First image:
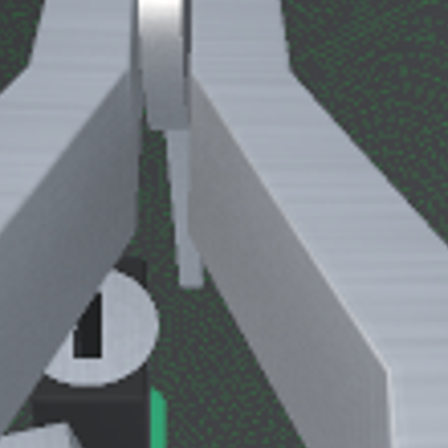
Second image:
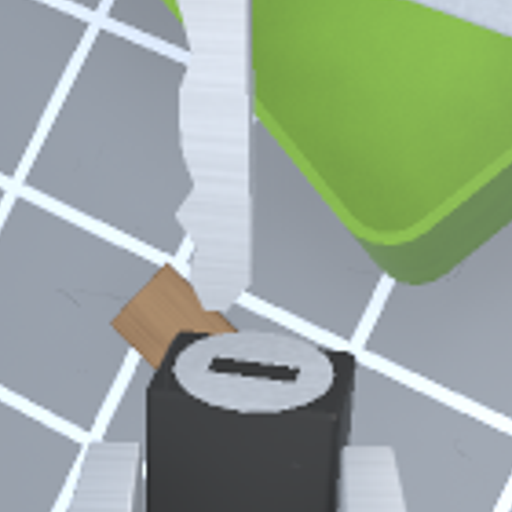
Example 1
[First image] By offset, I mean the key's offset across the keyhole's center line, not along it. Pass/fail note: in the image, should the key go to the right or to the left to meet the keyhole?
To the left
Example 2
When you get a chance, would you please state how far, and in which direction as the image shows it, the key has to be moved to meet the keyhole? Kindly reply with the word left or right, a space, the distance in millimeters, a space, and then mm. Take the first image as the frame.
left 9.4 mm
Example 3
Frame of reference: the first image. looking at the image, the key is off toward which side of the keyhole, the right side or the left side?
the right side
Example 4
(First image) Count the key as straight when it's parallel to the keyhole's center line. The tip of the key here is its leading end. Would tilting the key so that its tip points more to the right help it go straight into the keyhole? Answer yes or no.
no
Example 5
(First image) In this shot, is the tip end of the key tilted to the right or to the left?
It's tilted to the right.
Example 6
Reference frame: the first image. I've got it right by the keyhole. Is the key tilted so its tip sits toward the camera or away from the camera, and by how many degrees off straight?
Tip toward the camera, 3°
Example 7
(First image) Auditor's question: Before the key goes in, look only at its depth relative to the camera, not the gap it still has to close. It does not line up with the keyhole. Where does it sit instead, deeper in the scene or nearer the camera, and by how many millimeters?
Deeper in the scene, 4.7 mm
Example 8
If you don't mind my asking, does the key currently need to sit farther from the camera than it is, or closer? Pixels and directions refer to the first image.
closer
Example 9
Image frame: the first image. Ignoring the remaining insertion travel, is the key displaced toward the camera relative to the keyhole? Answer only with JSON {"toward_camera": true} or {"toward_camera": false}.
{"toward_camera": false}
